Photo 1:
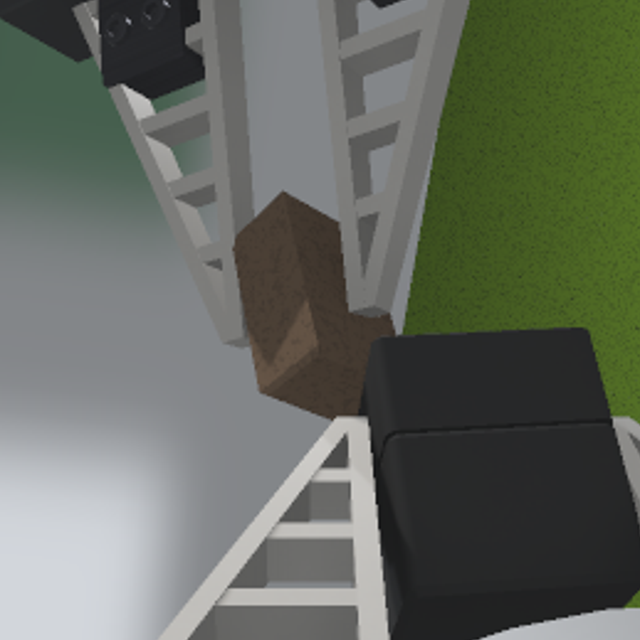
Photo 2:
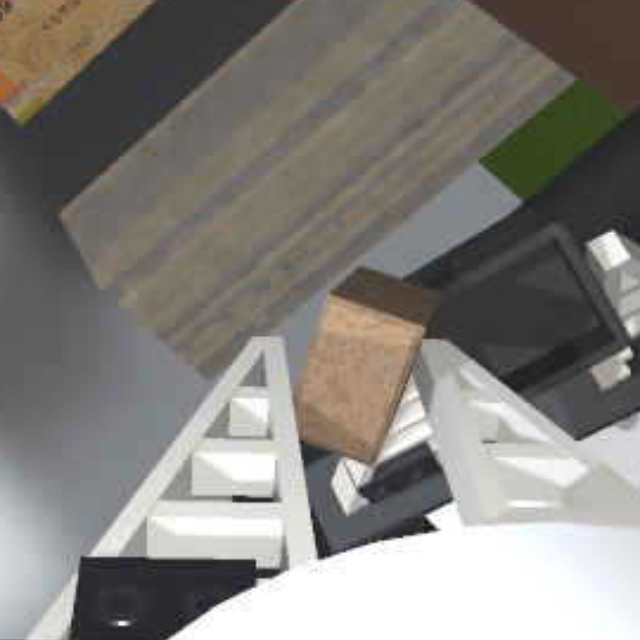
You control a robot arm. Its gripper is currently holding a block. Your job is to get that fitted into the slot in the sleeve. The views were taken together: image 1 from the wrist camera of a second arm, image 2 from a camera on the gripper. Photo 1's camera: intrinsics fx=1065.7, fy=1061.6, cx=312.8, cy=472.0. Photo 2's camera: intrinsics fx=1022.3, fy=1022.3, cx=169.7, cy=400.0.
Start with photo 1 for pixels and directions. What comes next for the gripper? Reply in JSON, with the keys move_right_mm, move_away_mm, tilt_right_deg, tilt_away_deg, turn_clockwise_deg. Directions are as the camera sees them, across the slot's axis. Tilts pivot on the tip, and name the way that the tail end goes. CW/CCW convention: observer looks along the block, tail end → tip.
{"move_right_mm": 18.1, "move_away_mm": -6.2, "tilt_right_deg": 5, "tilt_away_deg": -3, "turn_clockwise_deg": 40}
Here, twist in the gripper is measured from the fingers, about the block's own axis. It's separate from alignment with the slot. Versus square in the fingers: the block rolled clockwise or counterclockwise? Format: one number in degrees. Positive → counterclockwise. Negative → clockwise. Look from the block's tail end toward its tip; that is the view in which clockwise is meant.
-16
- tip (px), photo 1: [337, 393]
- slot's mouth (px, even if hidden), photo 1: [466, 376]
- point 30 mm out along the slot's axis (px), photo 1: [433, 206]
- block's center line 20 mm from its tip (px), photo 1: [312, 289]
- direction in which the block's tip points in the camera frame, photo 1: [0.17, 0.84, -0.51]
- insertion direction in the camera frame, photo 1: [0.10, 0.88, -0.46]
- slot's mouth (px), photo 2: [510, 331]
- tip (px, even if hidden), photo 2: [379, 337]
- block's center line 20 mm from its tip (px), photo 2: [362, 364]
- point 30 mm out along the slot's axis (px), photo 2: [535, 379]
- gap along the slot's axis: 4 mm
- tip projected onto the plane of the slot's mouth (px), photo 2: [380, 331]
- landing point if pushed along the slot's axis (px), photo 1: [340, 420]
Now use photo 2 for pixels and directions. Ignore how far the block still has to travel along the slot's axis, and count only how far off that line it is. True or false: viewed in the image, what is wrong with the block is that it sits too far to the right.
False
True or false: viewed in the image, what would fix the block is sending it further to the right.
True
